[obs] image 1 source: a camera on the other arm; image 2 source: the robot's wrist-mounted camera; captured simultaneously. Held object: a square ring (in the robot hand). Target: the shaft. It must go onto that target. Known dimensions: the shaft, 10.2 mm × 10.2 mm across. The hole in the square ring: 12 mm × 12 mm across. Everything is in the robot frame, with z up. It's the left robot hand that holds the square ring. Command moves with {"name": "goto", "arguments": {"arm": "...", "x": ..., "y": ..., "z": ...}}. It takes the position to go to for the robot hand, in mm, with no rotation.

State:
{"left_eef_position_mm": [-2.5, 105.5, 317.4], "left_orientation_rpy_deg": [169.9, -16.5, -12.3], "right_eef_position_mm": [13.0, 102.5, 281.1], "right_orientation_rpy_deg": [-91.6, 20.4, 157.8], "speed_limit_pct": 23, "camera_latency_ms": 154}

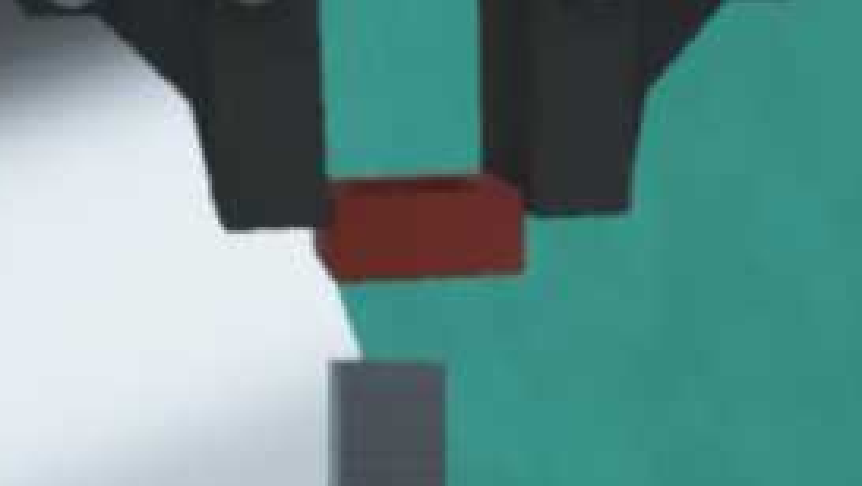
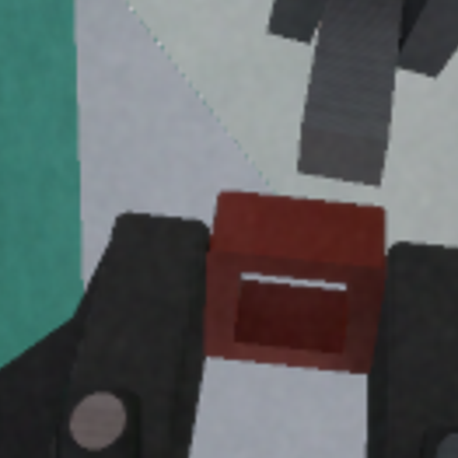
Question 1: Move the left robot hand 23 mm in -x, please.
{"name": "goto", "arguments": {"arm": "left", "x": -25.5, "y": 105.5, "z": 317.4}}
